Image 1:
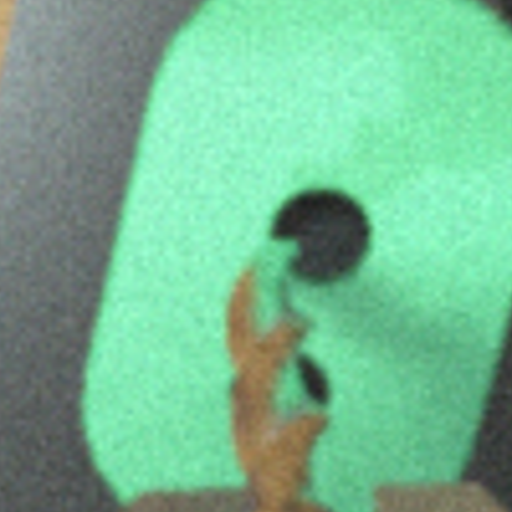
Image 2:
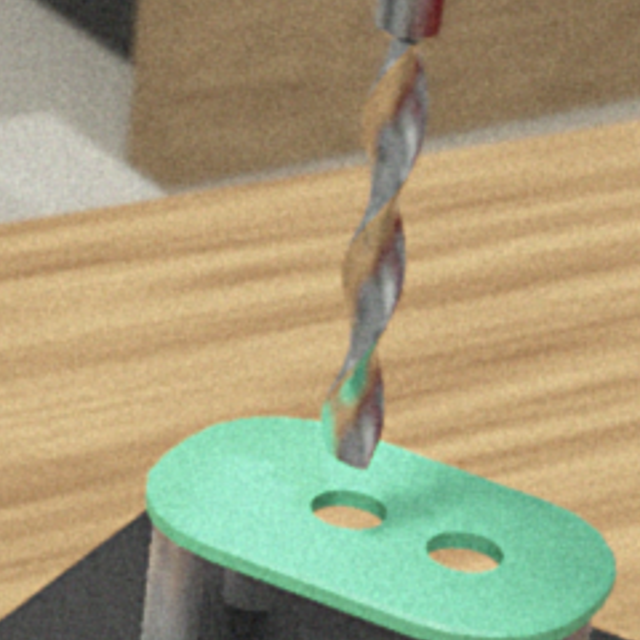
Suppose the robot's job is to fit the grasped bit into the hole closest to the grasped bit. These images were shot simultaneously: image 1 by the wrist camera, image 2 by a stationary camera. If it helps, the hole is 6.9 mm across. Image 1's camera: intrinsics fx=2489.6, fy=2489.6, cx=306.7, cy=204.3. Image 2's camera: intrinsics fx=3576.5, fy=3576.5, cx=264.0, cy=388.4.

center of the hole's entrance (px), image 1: x=321, y=236
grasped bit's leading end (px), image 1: x=264, y=272
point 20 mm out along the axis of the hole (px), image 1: x=326, y=348
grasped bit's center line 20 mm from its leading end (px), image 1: x=278, y=395
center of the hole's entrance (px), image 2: x=348, y=509
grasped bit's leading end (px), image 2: x=347, y=456
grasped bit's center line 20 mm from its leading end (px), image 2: x=377, y=244
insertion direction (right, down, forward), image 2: [-0.10, 0.88, 0.46]
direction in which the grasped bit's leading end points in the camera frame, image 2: [-0.12, 0.90, 0.42]
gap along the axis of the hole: 7.1 mm
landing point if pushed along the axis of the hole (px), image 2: x=337, y=527
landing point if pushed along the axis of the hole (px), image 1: x=265, y=235

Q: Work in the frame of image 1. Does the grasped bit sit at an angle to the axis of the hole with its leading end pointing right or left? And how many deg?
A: left, 3°

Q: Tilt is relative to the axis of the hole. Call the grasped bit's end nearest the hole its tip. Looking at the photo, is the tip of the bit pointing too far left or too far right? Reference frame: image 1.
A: It's pointing too far left.

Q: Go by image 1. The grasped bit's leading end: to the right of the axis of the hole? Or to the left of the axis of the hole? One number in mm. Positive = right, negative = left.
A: -3.6

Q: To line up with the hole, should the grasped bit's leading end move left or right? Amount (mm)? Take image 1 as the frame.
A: right, 3.6 mm

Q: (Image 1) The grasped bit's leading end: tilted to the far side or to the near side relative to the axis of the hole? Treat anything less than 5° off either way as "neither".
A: neither
